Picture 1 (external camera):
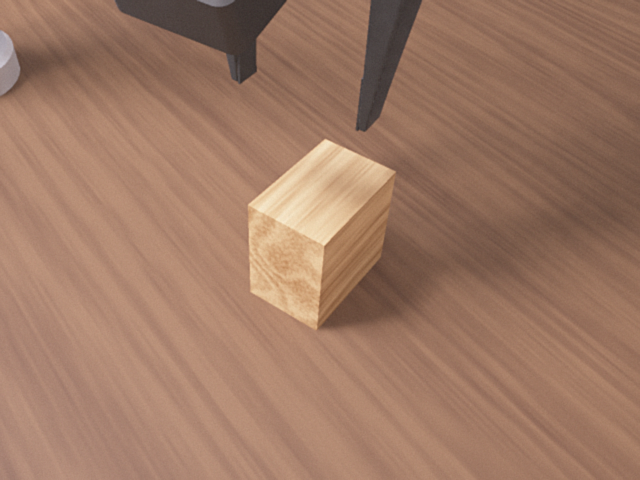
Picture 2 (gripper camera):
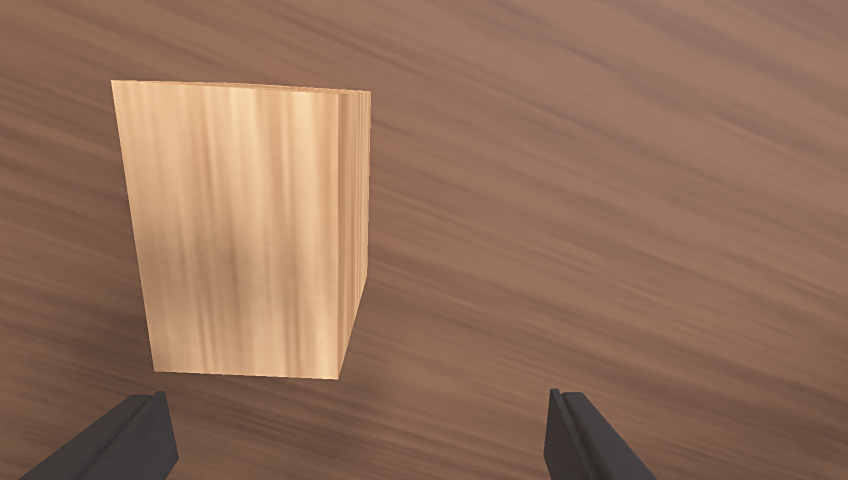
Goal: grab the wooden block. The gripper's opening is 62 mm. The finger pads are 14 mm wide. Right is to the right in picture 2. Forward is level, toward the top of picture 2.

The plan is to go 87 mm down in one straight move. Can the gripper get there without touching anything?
No.
